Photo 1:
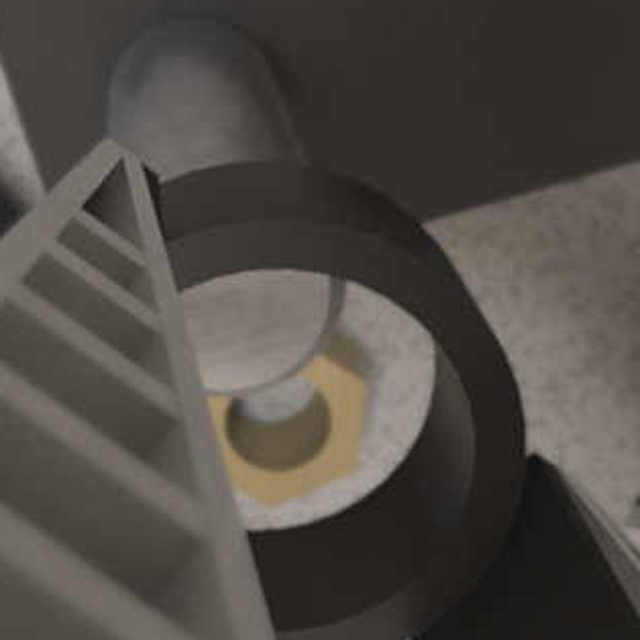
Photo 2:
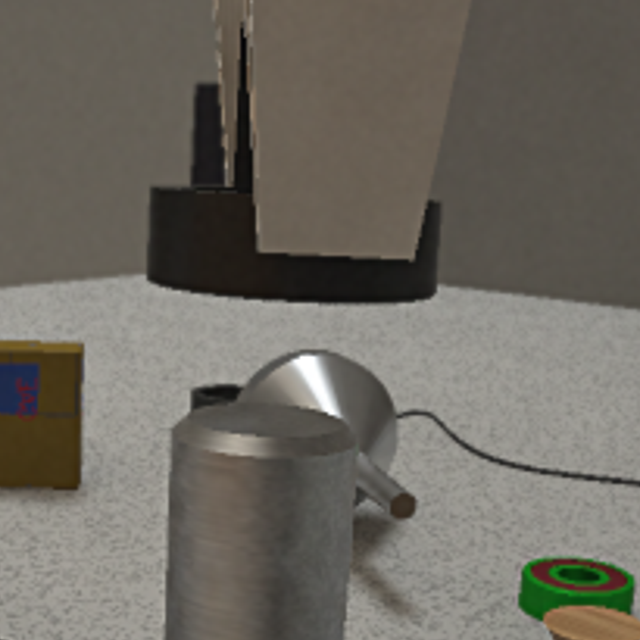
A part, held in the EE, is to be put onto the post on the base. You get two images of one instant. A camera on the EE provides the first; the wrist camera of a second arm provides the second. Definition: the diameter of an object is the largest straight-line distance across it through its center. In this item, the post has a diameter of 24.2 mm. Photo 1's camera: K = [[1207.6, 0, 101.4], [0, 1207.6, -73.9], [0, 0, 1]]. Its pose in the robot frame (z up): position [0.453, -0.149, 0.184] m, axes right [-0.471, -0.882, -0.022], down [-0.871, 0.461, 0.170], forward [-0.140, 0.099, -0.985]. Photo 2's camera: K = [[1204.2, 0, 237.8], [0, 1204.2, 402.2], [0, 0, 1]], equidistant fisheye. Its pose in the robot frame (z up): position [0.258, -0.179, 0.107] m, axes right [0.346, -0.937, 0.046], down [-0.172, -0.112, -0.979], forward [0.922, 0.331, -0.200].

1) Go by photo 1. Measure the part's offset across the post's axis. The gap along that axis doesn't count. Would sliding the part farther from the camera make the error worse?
No
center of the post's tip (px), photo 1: x=225, y=294
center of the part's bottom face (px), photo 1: x=257, y=370
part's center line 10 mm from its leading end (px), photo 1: x=272, y=442
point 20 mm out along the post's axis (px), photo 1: x=244, y=411
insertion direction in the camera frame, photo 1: [0.02, -0.17, 0.99]
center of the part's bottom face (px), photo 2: x=290, y=285
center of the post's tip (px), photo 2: x=265, y=419
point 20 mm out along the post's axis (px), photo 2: x=273, y=262
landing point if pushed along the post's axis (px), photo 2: x=283, y=419
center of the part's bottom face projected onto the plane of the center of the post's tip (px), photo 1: x=238, y=275
